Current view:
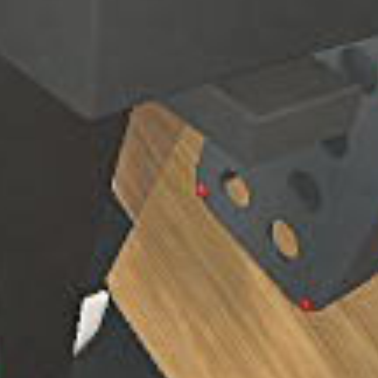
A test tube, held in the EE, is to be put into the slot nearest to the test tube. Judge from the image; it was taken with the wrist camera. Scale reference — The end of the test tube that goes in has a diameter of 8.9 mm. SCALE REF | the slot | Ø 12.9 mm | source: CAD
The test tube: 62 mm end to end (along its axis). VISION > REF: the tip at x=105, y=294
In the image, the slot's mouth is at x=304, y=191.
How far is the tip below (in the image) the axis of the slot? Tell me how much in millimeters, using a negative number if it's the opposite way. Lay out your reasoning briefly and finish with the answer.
Tip at x=105, y=294, slot at x=304, y=191
Gap along the axis ≈ 68.5 mm
Pushed straight in, it lands at x=306, y=191
Its miss has a component of 1.2 px down in the image
Scale that way ≈ 3.67 px/mm
Offset = 1.2 / 3.67 = 0.3 mm
Final answer: 0.3
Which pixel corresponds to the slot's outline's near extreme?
x=317, y=185
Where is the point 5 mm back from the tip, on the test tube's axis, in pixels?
x=91, y=309
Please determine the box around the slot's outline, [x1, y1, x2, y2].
[287, 169, 321, 213]
